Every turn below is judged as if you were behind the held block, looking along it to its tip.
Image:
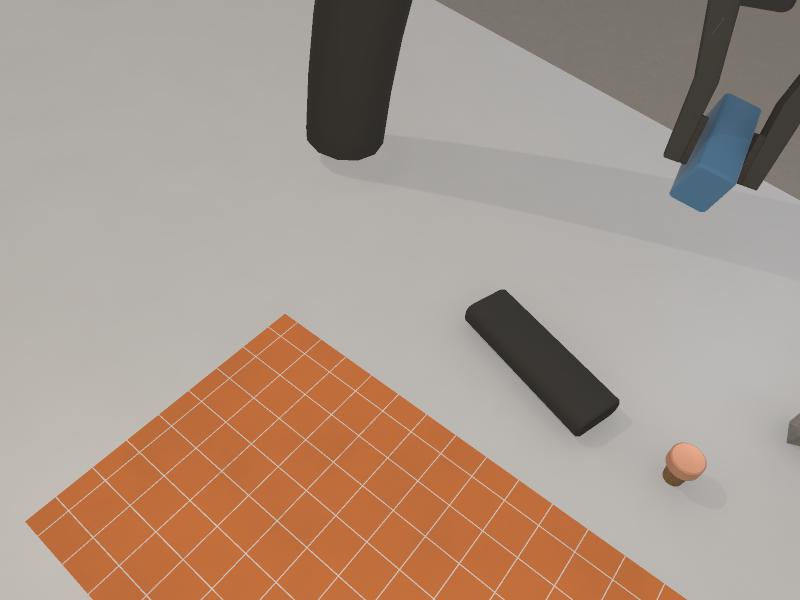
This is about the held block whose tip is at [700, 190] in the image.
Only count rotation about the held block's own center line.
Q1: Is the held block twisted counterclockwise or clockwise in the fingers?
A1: Counterclockwise
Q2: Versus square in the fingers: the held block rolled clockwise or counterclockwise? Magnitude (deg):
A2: Counterclockwise, 10°
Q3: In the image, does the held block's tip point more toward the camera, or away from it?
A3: Toward
